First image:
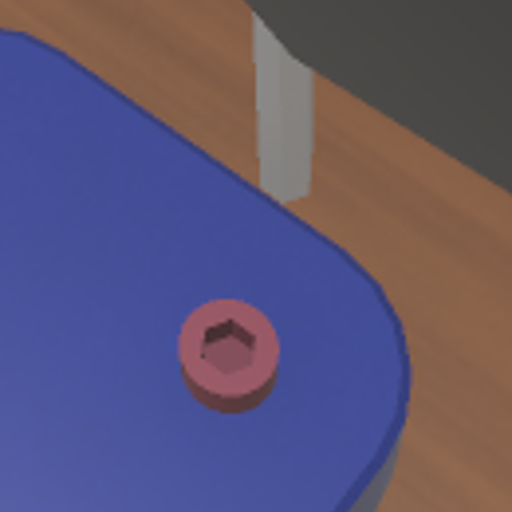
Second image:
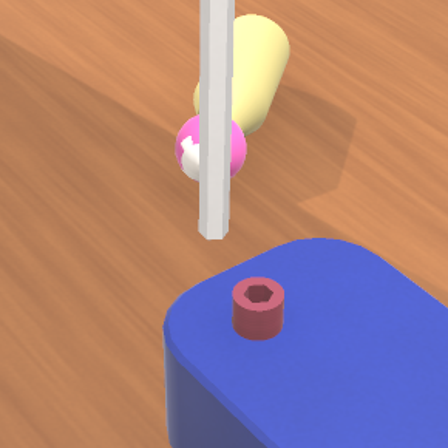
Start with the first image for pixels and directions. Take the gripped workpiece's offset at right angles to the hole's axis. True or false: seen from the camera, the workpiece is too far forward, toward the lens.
False
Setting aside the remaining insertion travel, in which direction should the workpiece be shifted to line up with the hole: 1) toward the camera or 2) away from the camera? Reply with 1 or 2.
1
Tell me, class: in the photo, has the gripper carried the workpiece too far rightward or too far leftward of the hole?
It has carried it too far rightward.
